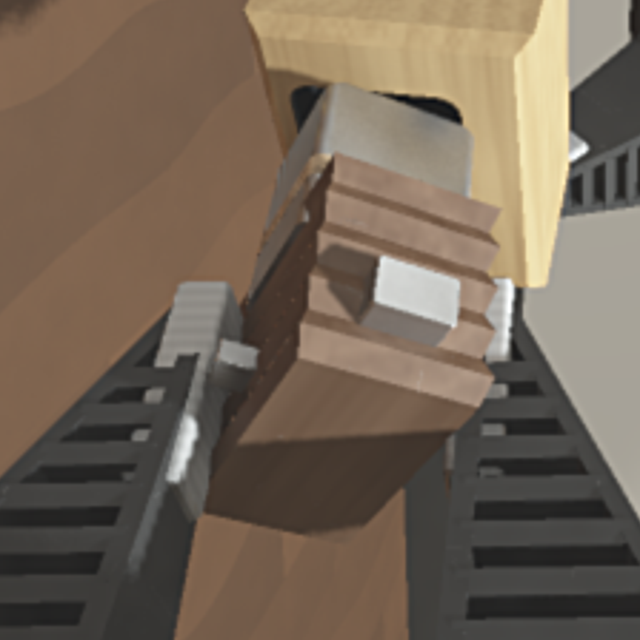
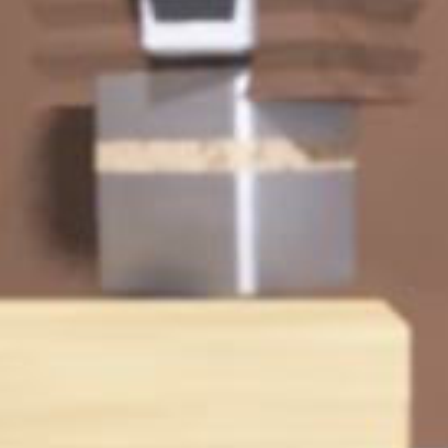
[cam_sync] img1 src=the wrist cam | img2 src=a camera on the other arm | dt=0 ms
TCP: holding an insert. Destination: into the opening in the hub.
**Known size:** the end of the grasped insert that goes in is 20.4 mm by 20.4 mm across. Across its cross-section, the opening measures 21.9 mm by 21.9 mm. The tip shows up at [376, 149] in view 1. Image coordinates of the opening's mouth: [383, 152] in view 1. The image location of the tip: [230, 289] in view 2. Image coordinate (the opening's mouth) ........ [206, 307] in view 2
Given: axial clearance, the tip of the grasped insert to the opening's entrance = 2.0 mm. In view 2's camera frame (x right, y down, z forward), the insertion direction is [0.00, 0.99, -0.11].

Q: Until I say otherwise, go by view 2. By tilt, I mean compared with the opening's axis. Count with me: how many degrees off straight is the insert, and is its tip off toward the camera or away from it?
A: 8 degrees, away from the camera.

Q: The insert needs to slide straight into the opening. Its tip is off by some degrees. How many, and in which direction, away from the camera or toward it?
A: 8 degrees, away from the camera.

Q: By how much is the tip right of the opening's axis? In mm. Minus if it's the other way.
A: 2.6

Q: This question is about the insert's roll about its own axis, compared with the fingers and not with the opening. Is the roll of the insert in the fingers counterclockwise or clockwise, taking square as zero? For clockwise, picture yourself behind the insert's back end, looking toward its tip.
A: Clockwise

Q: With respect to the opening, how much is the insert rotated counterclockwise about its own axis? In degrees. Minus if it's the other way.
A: -30

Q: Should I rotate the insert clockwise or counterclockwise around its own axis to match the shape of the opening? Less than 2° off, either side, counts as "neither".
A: Counterclockwise

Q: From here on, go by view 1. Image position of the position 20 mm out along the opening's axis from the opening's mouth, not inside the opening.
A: [340, 271]

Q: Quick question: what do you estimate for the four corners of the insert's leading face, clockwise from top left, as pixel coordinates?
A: [334, 78], [474, 129], [413, 213], [281, 169]

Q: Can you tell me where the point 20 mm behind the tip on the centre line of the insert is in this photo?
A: [356, 273]

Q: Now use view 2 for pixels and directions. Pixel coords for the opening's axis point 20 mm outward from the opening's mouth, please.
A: [209, 122]

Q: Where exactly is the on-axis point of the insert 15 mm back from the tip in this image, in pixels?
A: [228, 148]

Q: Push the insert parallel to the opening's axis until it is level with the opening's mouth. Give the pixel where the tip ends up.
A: [230, 307]

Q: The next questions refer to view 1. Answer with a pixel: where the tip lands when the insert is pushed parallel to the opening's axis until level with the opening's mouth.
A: [380, 139]
